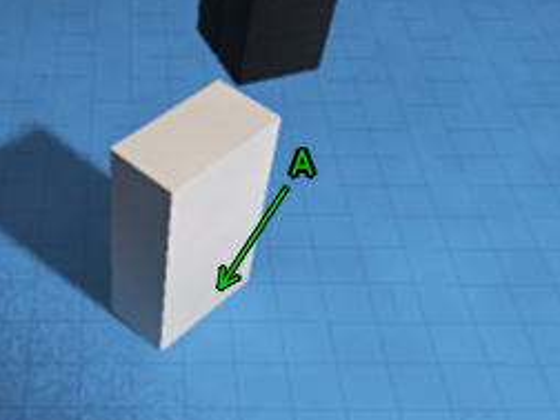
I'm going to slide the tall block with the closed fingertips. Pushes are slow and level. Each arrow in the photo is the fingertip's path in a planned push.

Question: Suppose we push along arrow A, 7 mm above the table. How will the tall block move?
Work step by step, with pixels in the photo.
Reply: The push goes from [285, 188] to [220, 287].
In the photo, it goes mostly down.
The center of mass is at [188, 223]. Projected to the push's height, it's at [182, 283].
The push's line passes right of the center of mass.
Pushing down, right of the center of mass, turns it clockwise.
Answer: It slides, and turns clockwise by about 30° (seen from above).
